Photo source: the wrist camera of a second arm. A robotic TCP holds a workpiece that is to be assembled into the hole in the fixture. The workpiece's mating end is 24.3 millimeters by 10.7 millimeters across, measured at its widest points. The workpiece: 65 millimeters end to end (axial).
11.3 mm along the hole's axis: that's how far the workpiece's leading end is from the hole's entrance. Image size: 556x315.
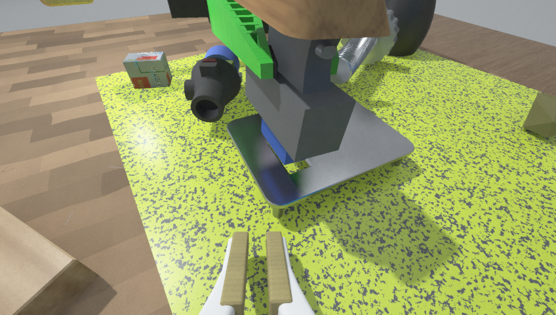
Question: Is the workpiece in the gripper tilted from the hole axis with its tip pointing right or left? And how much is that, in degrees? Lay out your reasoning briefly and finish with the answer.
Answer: Tip at [282, 145]
50 mm back along its center line: [301, 20]
If it were straight, that would be at [287, 21]
The difference has a component of 14.2 px right
At about 3.29 px/mm, that's 14.2 / 3.29 = 4.3 mm
Its rear end leans asin(4.3 / 50) = 5° that way, so its tip points left
Answer: 5° left
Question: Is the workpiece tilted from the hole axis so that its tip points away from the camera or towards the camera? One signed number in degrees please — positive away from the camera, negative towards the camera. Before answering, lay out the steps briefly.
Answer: Tip at [282, 145]
50 mm back along its center line: [301, 20]
If it were straight, that would be at [287, 21]
The difference has a component of 2.2 px away from the camera
At about 0.97 px/mm, that's 2.2 / 0.97 = 2.3 mm
Its rear end leans asin(2.3 / 50) = 3° that way, so its tip points towards the camera
Answer: -3
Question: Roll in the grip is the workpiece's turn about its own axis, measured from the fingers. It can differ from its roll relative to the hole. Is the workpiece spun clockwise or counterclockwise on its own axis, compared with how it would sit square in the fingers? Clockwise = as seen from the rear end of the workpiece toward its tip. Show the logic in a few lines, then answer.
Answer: Across its tip, its midline runs from [272, 148] to [292, 143]
Square in the fingers, that would run from [271, 145] to [293, 145]
So it's rolled about 16° counterclockwise
Answer: counterclockwise
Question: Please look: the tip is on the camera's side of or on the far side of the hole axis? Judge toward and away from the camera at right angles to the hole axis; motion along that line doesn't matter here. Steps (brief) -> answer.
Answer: Tip at [282, 145], hole at [287, 152]
Gap along the axis ≈ 11.3 mm
Pushed straight in, it lands at [281, 163]
Its miss has a component of 11.1 px towards the camera
Scale that way ≈ 1.43 px/mm
Offset = 11.1 / 1.43 = 7.8 mm
Answer: camera's side
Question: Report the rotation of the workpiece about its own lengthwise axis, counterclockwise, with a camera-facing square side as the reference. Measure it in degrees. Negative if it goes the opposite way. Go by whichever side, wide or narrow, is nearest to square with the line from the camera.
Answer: 32
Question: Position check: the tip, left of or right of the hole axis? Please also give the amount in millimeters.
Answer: 2.7 mm left
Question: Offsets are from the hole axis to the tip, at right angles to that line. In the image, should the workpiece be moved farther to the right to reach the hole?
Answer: Yes
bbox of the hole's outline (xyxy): [267, 135, 310, 172]
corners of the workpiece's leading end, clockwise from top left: [261, 132], [281, 129], [305, 159], [284, 165]
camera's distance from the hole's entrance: 12.0 cm
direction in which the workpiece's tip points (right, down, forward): [-0.10, 0.73, 0.67]
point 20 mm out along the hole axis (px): [289, 119]
